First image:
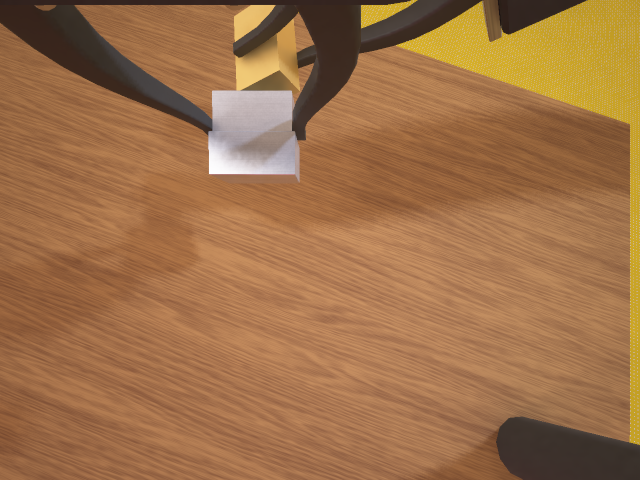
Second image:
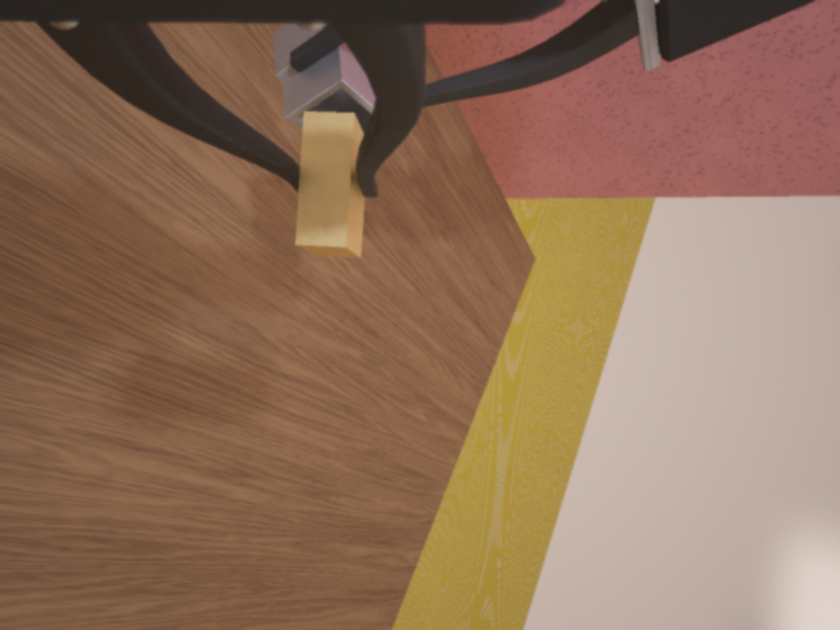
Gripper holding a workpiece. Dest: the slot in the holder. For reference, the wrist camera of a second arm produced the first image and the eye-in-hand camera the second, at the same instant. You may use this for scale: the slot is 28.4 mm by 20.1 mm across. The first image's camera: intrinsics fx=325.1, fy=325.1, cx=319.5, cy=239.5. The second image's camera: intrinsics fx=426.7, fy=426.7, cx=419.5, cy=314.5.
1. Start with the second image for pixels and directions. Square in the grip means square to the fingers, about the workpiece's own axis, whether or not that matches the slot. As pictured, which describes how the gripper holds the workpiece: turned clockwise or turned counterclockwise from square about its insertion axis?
It's held turned counterclockwise from square.

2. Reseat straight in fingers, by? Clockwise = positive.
+4°

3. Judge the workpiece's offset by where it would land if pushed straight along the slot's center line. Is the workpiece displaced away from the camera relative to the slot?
No

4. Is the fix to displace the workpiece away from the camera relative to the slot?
Yes

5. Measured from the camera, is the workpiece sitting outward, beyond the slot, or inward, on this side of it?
Inward

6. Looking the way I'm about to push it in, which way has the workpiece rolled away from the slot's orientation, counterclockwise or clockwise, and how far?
Clockwise, 28°.

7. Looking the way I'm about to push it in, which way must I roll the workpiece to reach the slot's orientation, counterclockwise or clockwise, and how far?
Counterclockwise, 28°.

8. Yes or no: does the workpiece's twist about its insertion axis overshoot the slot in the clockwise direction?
Yes

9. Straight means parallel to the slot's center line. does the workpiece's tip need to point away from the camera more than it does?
yes

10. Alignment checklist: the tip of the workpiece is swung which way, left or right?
right

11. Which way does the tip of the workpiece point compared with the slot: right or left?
Right

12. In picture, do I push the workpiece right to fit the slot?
Yes
